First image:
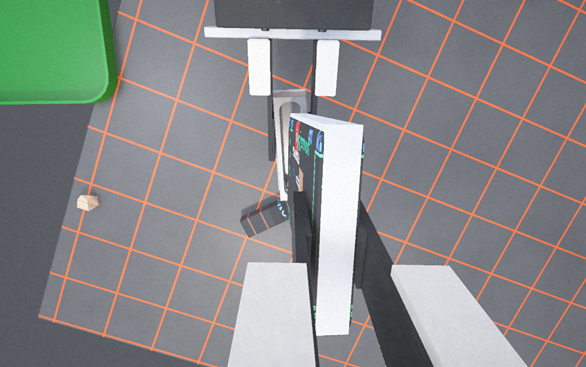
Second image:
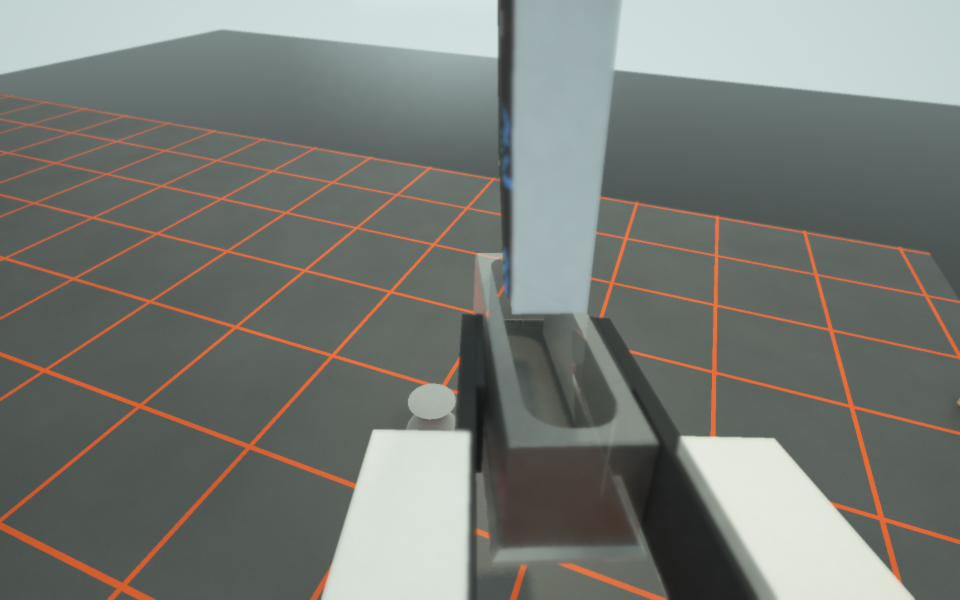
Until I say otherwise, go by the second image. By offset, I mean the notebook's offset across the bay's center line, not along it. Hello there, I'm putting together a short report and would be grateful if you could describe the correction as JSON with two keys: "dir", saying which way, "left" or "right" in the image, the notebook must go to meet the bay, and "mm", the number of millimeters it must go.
{"dir": "right", "mm": 3}

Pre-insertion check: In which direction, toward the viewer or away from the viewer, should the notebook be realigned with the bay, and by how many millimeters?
Toward the viewer, 2 mm

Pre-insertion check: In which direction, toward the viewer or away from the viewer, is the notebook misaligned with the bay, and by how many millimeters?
Away from the viewer, 2 mm

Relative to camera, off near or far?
Far

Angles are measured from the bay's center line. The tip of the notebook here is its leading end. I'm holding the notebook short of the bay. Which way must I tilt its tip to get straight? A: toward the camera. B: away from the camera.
A

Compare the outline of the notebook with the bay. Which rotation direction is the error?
Clockwise

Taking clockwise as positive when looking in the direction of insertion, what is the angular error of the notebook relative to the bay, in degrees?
5°

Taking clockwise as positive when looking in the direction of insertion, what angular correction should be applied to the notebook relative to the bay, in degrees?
-5°

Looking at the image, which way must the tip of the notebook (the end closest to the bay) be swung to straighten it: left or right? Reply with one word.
left

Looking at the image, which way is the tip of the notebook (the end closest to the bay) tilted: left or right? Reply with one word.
right
